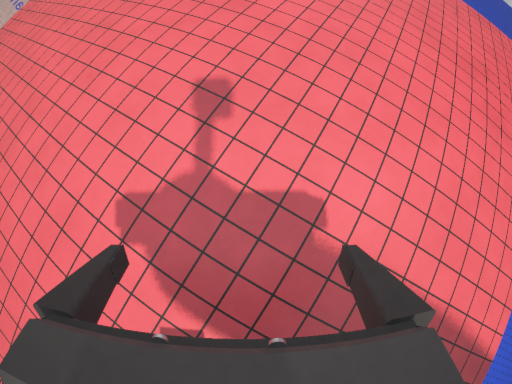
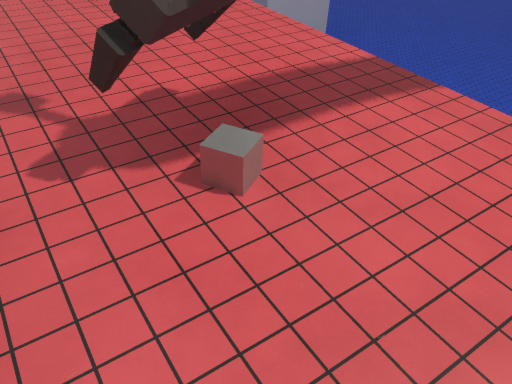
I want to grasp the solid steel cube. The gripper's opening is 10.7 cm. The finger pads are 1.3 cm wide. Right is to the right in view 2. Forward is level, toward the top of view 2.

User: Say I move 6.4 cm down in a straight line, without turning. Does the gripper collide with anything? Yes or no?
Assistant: Yes
